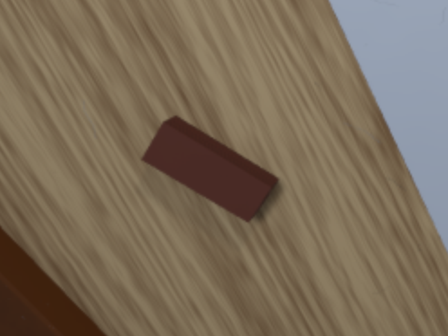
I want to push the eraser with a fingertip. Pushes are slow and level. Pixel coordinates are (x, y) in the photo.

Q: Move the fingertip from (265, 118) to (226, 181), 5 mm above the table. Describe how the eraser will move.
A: It slides, and turns clockwise by about 35° (seen from above).
